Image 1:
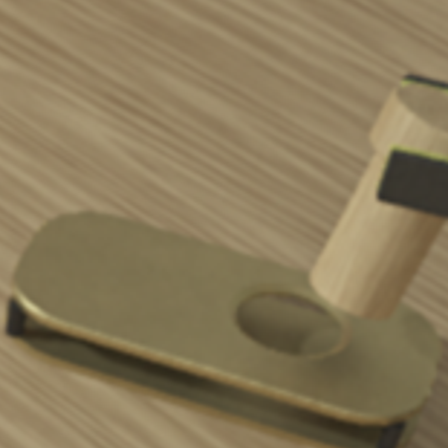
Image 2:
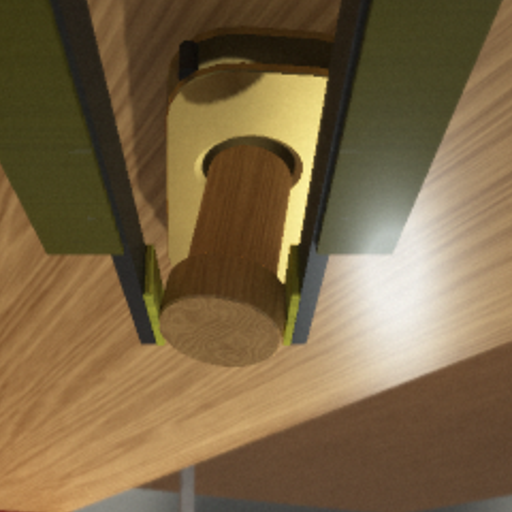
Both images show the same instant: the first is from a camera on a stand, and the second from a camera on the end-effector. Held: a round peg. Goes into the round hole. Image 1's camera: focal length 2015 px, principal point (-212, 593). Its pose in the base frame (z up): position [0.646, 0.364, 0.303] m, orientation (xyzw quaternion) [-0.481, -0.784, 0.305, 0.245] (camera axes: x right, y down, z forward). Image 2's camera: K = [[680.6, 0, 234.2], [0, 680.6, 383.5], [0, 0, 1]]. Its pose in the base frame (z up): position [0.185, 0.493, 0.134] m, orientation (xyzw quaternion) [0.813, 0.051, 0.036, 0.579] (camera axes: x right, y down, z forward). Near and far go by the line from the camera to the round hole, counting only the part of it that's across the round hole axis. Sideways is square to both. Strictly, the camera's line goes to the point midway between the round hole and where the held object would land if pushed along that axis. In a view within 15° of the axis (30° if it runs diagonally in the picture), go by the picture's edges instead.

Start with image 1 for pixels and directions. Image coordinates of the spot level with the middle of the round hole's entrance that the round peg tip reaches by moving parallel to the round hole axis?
(338, 331)
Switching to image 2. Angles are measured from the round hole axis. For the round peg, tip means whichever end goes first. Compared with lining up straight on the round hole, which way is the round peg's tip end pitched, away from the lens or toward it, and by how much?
Away from the lens, 10°
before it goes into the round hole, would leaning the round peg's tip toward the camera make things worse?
no
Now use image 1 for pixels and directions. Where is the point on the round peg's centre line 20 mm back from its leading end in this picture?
(390, 224)
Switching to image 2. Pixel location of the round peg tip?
(249, 178)
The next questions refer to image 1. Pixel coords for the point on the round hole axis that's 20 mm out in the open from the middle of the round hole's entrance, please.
(312, 252)
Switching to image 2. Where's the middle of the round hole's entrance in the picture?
(248, 171)
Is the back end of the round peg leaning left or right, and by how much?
Left, 9°
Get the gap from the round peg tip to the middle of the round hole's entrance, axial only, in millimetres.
11.4
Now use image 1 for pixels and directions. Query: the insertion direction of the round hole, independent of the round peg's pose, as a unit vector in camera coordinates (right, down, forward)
[-0.09, 0.72, 0.69]
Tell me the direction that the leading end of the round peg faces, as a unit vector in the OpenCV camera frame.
[-0.30, 0.75, 0.59]
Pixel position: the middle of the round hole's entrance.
(290, 319)
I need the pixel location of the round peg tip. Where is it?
(351, 294)
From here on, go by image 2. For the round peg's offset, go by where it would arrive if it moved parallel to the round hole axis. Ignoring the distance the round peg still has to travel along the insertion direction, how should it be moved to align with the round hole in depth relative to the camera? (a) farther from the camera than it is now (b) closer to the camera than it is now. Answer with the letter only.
a
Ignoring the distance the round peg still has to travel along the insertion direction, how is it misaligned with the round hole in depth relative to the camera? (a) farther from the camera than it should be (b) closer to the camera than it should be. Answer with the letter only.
b
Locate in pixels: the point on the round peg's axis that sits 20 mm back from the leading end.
(238, 236)
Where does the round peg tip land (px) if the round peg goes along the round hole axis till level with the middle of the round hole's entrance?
(249, 142)
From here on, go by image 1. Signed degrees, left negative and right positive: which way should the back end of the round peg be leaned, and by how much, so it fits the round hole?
-9°
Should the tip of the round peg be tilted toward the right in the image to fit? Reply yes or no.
yes
